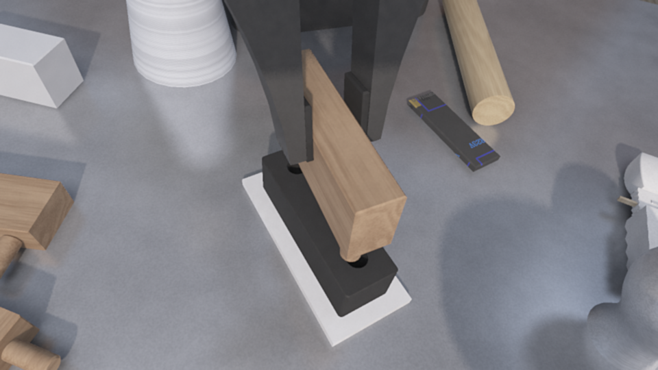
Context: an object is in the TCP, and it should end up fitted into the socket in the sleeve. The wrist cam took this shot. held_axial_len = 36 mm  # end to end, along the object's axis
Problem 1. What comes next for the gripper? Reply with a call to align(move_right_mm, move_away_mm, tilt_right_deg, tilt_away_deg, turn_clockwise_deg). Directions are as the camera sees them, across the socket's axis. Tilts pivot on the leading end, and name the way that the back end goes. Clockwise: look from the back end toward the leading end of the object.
align(1.2, 2.4, 3, 1, -7)
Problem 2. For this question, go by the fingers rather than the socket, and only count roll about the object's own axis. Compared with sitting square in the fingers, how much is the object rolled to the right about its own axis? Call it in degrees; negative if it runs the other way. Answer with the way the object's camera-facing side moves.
0
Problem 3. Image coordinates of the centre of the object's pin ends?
[322, 198]
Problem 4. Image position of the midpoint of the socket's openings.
[324, 209]
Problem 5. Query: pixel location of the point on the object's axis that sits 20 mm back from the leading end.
[325, 158]
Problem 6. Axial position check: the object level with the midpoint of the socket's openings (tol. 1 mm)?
No
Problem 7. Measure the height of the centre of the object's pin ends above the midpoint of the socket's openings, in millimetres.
9
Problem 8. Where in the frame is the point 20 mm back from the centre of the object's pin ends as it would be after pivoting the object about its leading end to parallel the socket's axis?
[329, 158]
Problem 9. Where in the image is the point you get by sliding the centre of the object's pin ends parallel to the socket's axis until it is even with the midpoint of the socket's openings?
[320, 214]
